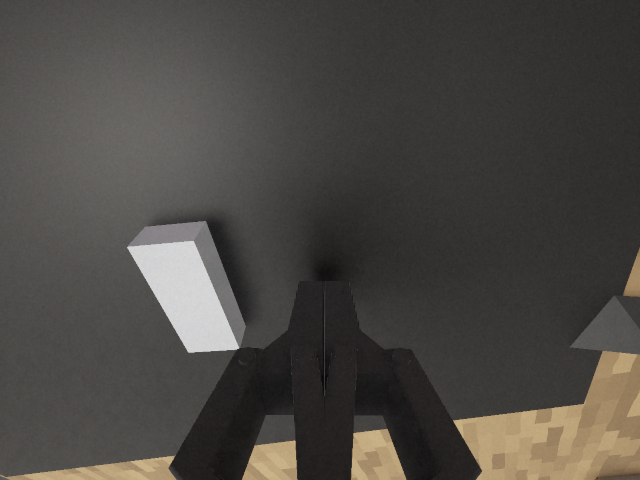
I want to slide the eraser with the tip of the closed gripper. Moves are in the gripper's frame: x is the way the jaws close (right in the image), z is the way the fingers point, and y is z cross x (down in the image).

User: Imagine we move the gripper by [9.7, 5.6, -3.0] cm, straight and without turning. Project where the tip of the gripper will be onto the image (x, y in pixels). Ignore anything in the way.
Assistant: [571, 460]

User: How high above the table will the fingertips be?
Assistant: 3.7 cm

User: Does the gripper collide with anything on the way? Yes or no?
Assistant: No
